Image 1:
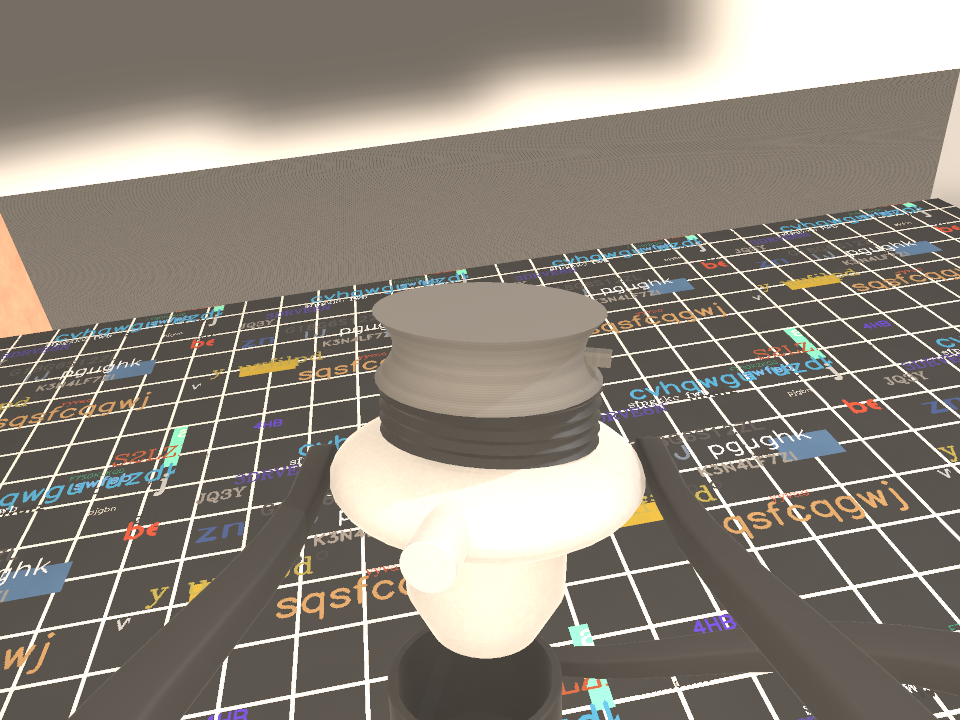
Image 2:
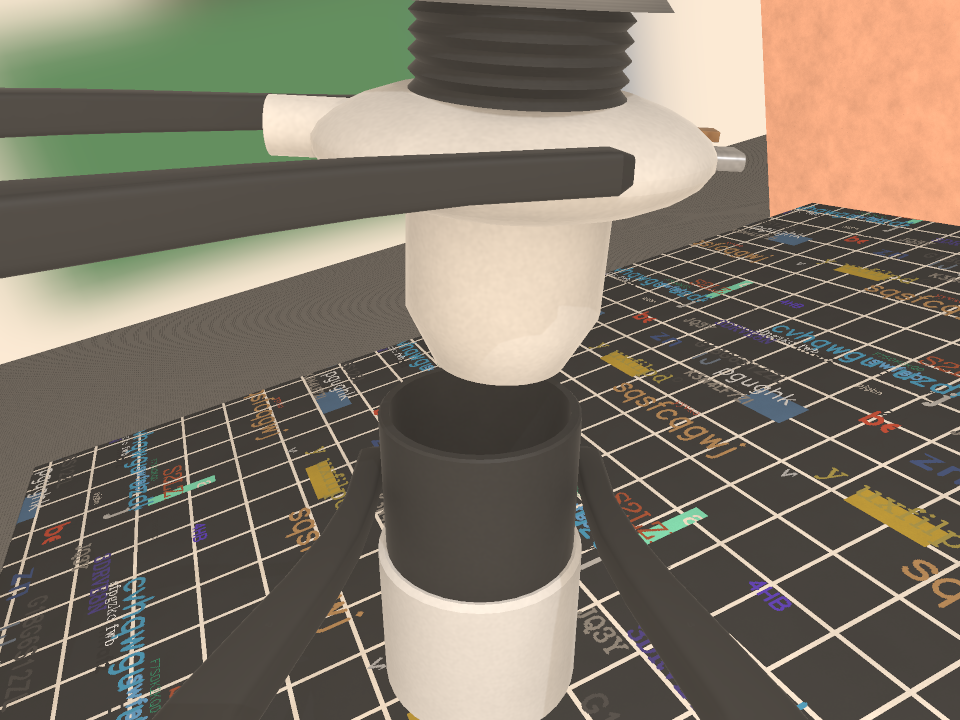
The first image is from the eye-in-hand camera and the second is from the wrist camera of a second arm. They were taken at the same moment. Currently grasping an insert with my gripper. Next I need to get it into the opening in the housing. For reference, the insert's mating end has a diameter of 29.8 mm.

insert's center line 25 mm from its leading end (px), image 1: (486, 504)
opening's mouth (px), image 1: (474, 672)
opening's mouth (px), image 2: (480, 406)
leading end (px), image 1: (485, 620)
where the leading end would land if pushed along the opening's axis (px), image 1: (486, 662)
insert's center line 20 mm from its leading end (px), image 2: (507, 231)
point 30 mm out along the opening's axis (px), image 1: (470, 540)
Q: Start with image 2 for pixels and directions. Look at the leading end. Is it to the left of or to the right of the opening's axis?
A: right
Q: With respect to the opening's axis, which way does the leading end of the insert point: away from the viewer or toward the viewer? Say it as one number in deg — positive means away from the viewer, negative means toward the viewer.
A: 1
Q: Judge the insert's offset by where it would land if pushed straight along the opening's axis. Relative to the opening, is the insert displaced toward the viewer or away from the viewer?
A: Toward the viewer
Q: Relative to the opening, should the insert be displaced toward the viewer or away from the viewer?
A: Away from the viewer
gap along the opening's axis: 10.1 mm
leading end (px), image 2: (499, 354)
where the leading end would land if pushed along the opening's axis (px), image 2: (498, 410)
